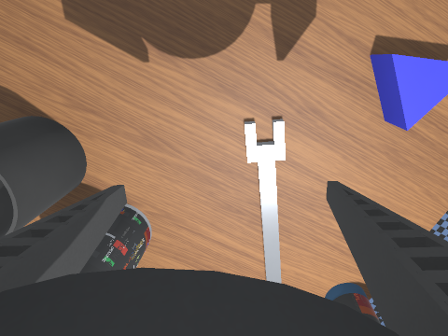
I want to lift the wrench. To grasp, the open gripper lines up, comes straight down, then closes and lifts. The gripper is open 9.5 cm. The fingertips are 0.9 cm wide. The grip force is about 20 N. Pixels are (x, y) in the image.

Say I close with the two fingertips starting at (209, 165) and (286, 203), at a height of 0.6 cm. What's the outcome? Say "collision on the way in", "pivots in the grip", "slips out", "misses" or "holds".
pivots in the grip
